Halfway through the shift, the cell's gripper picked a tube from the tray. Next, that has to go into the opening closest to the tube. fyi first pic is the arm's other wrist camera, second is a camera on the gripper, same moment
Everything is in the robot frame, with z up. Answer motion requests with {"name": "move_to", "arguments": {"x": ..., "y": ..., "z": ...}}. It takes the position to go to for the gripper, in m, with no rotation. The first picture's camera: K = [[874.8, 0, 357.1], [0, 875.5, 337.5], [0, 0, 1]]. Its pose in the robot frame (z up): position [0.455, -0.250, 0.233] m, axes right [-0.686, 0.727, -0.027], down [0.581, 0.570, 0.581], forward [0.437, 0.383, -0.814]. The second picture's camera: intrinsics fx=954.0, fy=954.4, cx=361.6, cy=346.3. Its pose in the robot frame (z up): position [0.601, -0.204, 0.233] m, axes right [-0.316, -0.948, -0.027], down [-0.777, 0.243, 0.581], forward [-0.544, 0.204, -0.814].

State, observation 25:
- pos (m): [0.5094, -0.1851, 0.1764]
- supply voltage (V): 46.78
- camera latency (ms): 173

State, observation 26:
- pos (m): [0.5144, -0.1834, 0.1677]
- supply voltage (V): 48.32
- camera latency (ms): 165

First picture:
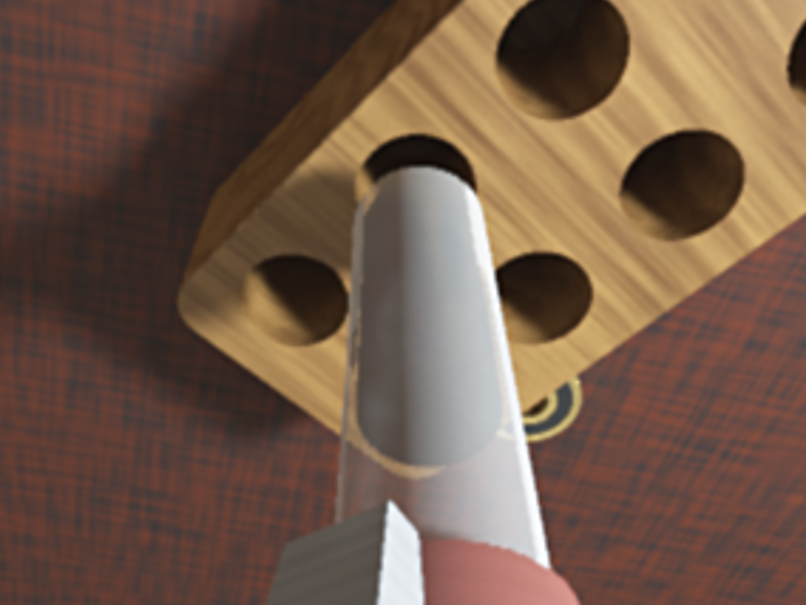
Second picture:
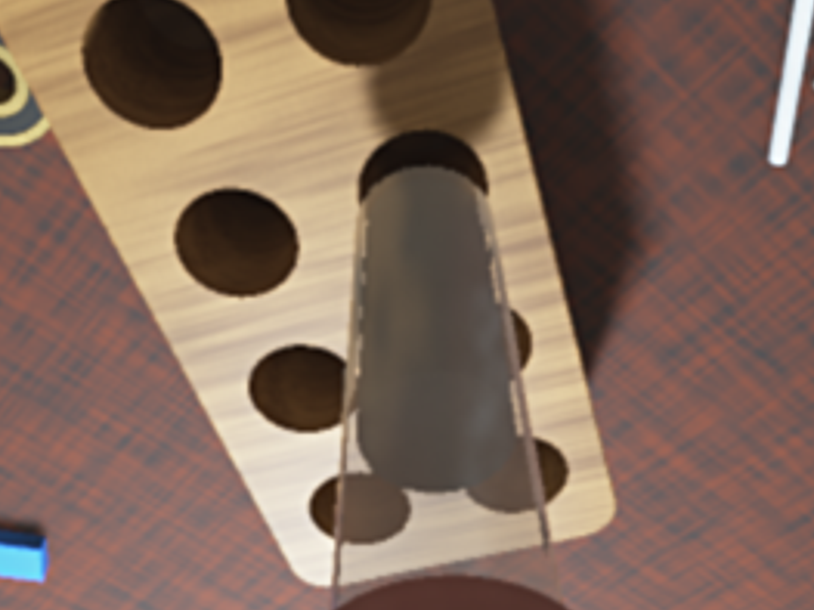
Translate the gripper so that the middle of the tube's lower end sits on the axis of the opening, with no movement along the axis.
{"name": "move_to", "arguments": {"x": 0.5144, "y": -0.1834, "z": 0.1677}}
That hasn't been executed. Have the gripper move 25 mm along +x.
{"name": "move_to", "arguments": {"x": 0.5394, "y": -0.1834, "z": 0.1677}}
